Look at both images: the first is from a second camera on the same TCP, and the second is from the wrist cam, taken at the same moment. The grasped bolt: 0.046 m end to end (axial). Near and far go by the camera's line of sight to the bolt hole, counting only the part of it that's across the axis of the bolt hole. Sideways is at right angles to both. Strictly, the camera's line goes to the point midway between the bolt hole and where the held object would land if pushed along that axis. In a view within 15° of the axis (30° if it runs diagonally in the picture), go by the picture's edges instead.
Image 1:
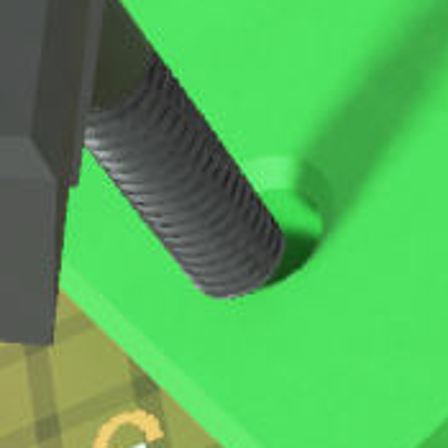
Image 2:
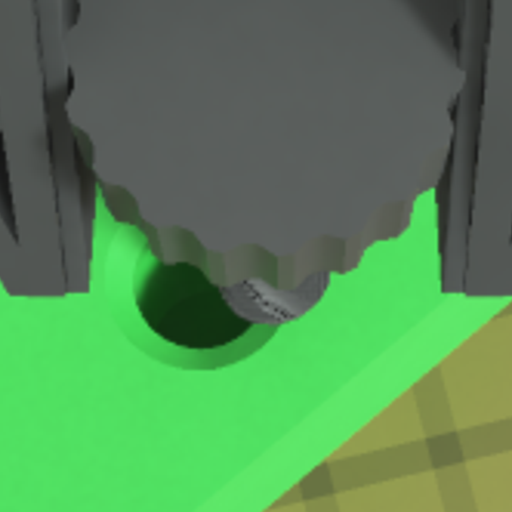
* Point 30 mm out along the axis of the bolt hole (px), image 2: [180, 159]
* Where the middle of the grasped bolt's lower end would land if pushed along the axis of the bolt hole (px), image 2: [272, 277]
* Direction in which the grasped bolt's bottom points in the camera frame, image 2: [0.00, 0.19, 0.98]
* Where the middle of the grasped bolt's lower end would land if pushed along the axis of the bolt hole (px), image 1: [253, 277]
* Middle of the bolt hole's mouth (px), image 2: [199, 276]
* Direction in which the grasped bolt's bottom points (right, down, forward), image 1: [0.49, 0.61, 0.63]
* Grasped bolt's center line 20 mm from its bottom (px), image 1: [115, 92]
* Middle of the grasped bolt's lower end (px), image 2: [272, 268]

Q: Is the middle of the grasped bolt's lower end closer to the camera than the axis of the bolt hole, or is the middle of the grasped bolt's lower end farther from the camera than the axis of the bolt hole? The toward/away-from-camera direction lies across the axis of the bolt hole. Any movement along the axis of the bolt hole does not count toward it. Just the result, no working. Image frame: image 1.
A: Closer
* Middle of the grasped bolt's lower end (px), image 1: [238, 257]
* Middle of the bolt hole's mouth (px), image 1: [255, 224]

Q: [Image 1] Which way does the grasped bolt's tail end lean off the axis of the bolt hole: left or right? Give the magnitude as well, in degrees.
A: 0 deg

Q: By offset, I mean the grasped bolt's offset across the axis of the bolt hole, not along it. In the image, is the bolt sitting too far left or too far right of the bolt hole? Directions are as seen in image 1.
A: Left

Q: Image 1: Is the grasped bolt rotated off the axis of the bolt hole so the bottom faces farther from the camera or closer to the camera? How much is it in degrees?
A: 0 deg
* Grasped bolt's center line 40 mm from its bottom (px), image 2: [265, 95]
